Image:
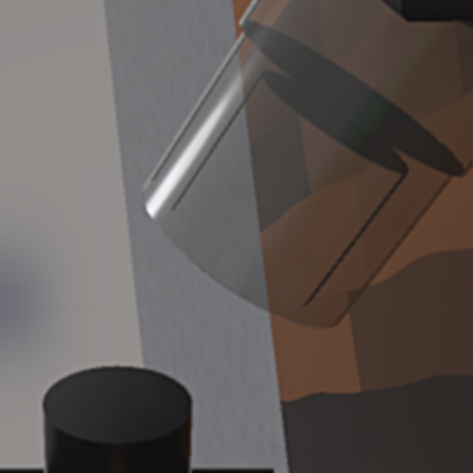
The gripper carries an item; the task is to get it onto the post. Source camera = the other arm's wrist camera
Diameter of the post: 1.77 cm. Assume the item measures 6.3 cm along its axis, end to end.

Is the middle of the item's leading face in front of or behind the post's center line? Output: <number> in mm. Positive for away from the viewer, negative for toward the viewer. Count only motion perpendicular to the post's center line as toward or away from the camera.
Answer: 1.4
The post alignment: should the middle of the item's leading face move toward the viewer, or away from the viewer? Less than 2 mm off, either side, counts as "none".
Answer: none
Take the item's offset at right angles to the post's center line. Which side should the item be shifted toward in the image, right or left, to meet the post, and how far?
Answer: Left, 13.7 mm
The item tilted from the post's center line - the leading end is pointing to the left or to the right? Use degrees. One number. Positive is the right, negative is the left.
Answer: -30.7
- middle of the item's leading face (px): (242, 252)
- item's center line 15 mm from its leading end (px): (322, 140)
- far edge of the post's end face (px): (122, 365)
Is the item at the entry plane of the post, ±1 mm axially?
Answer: no
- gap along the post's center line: 18.9 mm
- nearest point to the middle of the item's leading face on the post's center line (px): (117, 254)
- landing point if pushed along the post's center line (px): (234, 399)
